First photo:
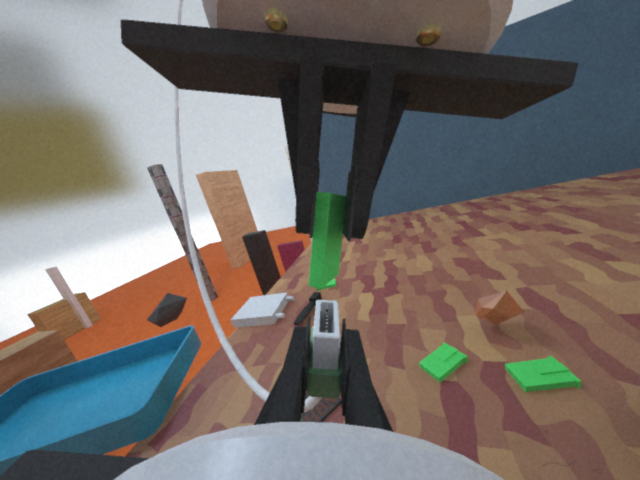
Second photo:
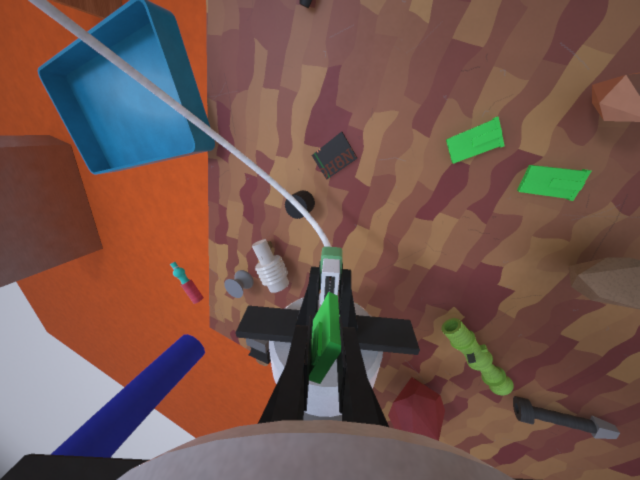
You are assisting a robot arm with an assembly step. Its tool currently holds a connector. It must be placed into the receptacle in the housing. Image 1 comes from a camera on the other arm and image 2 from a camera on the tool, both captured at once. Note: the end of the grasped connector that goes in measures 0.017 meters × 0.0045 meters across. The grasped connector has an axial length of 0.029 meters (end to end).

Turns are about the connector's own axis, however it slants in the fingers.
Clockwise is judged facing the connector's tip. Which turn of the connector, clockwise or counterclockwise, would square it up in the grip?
Clockwise
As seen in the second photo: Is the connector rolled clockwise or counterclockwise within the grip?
Clockwise
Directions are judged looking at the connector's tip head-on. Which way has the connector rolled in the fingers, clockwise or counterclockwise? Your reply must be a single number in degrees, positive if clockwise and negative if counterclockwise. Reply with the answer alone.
-22.6
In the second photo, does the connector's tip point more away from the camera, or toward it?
Away
